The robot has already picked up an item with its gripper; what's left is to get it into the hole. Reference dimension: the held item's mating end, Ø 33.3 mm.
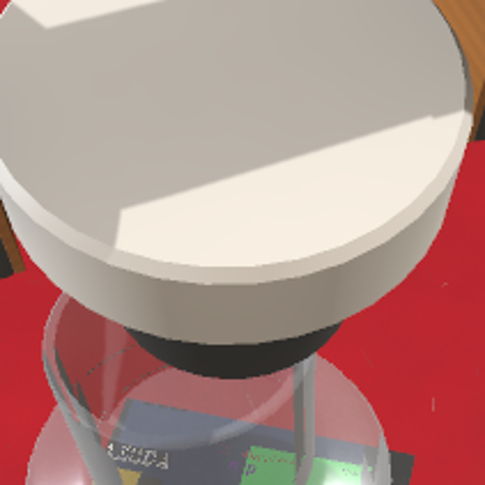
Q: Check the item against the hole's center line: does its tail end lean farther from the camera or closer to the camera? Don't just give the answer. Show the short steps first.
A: If it were straight, the item would be seen about 44° from end-on
It's seen about 37° from end-on
Its tail end leans 44 - 37 = 7° closer to the camera, so its lower end points farther from the camera
=> closer
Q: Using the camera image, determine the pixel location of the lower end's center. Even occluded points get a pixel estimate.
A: (232, 271)
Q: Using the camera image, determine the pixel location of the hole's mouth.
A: (178, 331)
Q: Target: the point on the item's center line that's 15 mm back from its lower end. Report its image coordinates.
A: (229, 186)
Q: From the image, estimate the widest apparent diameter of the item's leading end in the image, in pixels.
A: 246
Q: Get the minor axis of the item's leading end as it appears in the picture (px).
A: 201
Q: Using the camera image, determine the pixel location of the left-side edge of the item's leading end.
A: (108, 286)
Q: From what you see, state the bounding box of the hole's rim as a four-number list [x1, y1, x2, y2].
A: [54, 240, 302, 435]
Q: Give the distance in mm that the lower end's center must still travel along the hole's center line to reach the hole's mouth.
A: 10.5 mm
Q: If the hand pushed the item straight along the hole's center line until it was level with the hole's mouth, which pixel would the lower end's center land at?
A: (238, 326)
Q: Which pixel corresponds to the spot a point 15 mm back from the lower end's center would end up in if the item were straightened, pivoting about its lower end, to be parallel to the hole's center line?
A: (221, 175)
